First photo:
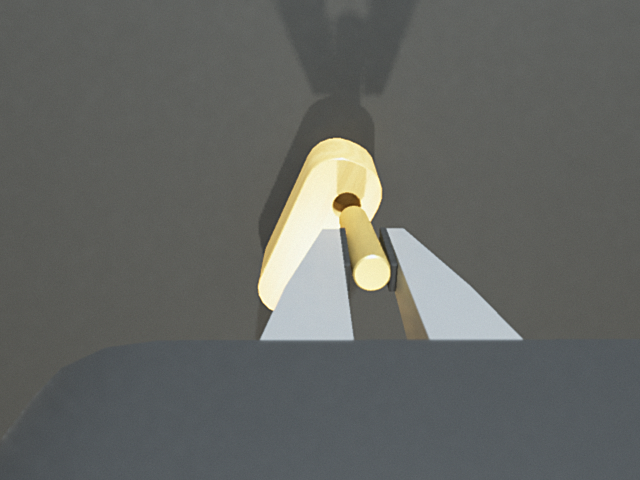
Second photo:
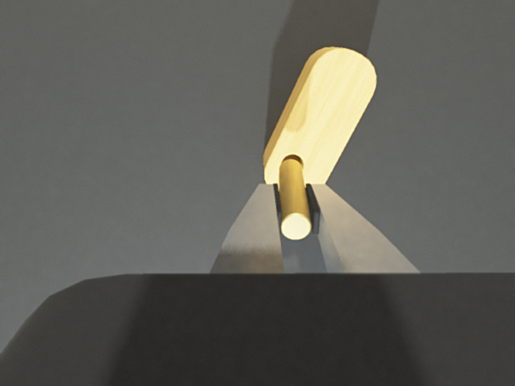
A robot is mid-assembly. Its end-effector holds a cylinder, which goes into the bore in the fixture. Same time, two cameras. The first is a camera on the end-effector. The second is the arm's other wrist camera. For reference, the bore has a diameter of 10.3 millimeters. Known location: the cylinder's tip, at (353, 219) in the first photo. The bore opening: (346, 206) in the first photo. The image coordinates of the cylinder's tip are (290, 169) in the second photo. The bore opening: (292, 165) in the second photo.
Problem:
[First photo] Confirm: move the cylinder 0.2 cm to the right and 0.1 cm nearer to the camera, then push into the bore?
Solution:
No. That move goes the wrong way. Tilt the cylinder's tail end 3° to the left and 6° further from the camera, pivoting on its tip. Move the cylinder 0.2 cm to the left and 0.1 cm nearer to the camera. Then push it straight in.
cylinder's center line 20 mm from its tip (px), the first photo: (360, 239)
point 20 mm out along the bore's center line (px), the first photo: (349, 230)
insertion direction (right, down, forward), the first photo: [0.00, -0.46, 0.89]
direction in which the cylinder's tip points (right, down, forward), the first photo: [-0.05, -0.35, 0.94]
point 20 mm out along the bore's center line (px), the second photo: (296, 179)
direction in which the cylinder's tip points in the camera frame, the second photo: [0.03, -0.47, 0.88]
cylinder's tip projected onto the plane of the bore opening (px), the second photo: (288, 163)
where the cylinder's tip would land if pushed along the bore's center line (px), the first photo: (351, 208)

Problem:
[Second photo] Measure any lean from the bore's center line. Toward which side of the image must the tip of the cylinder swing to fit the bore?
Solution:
Left

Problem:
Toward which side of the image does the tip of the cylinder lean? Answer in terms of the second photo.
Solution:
Right
